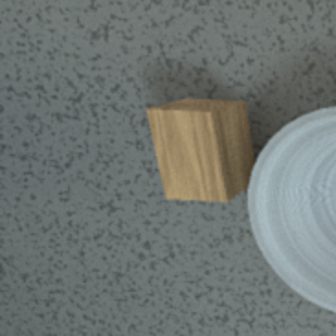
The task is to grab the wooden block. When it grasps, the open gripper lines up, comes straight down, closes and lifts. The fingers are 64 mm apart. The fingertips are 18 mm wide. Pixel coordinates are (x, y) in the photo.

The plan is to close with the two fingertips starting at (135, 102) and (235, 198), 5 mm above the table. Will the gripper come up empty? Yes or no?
Yes
